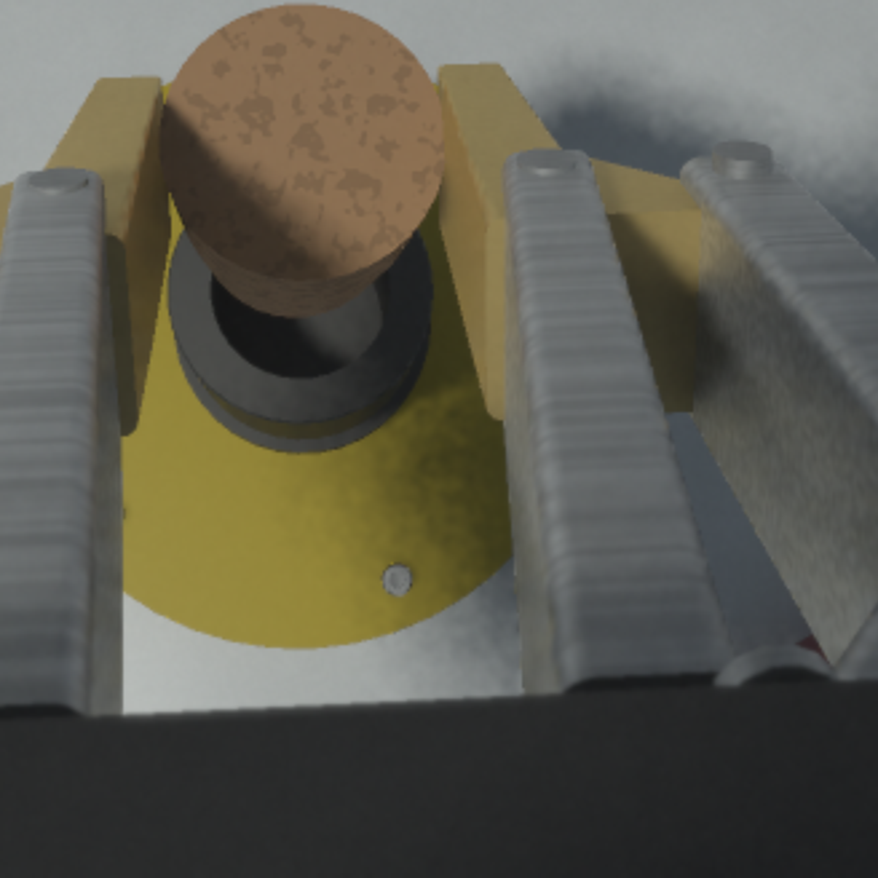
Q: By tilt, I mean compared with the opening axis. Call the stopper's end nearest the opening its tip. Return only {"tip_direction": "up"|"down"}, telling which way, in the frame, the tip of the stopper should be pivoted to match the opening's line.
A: {"tip_direction": "up"}
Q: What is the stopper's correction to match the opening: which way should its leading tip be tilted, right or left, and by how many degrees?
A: Right, 2 degrees
